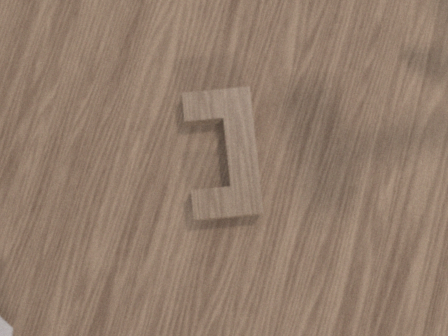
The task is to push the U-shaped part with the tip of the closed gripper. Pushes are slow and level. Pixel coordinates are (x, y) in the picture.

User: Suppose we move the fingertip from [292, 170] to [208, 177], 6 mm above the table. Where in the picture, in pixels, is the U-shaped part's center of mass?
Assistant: [228, 153]

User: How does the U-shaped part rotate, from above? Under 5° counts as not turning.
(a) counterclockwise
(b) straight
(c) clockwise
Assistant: c
